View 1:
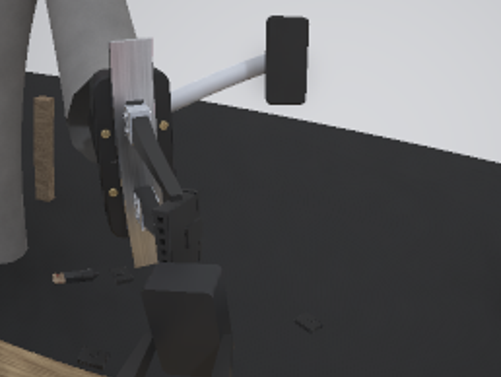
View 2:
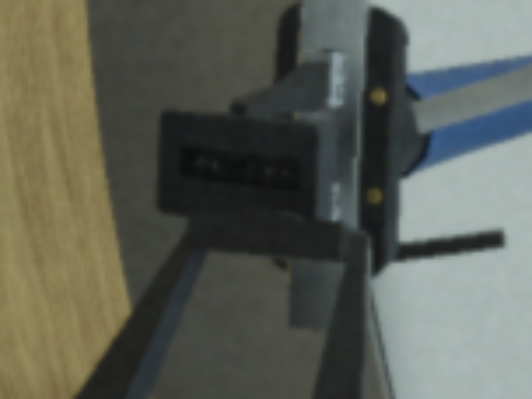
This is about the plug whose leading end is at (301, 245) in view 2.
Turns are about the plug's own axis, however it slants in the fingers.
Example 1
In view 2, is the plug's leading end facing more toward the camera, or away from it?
Away

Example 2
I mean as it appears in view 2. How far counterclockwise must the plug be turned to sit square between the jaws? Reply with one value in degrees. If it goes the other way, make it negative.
1
